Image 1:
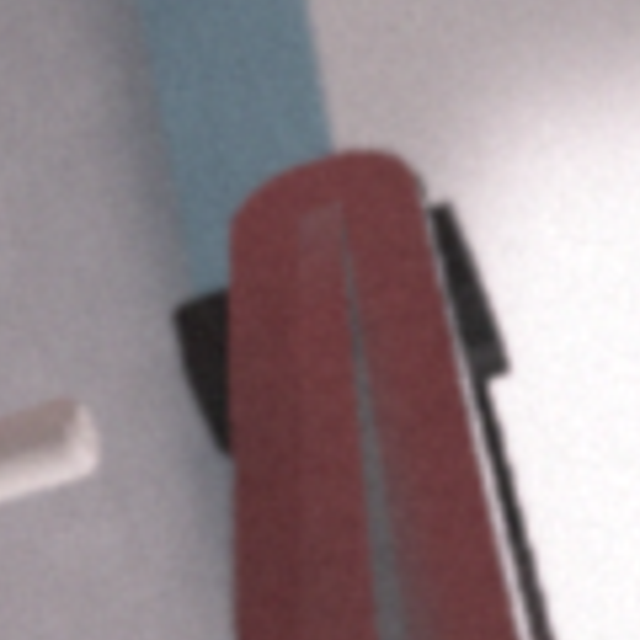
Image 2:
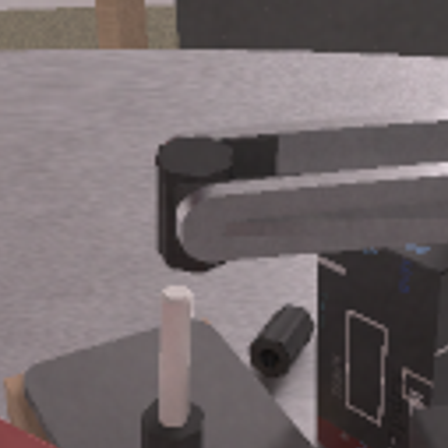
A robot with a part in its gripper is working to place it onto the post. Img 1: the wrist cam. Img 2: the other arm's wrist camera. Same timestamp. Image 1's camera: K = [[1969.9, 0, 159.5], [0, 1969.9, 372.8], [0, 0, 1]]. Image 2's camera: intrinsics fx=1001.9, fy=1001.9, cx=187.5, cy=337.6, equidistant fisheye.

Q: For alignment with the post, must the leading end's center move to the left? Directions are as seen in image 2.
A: Yes
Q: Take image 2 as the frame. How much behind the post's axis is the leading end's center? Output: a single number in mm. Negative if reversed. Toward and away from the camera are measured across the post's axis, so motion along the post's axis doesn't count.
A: -2.0
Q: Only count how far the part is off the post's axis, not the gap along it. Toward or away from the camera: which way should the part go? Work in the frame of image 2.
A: Away from the camera
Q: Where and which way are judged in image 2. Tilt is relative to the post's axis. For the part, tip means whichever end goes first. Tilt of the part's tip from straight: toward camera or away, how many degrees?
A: Away, 3°
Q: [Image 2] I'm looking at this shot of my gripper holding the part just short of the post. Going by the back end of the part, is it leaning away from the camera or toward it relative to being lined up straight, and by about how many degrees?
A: Toward the camera, 3°
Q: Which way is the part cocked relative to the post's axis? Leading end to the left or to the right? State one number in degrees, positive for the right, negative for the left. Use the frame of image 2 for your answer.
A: 1
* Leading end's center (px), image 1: (207, 386)
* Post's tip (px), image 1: (87, 431)
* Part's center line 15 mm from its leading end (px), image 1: (389, 318)
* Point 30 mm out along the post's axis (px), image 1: (447, 321)
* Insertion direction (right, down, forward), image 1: [-0.93, 0.29, 0.22]
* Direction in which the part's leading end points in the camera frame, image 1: [-0.91, 0.35, 0.22]
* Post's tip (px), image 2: (176, 291)
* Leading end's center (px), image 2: (194, 252)
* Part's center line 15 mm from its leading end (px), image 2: (195, 188)
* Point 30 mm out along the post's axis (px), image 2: (179, 162)
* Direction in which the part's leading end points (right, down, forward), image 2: [0.00, 0.74, 0.68]
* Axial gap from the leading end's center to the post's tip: 11.3 mm
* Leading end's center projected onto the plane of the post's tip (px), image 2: (192, 298)
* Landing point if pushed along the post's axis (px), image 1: (73, 428)
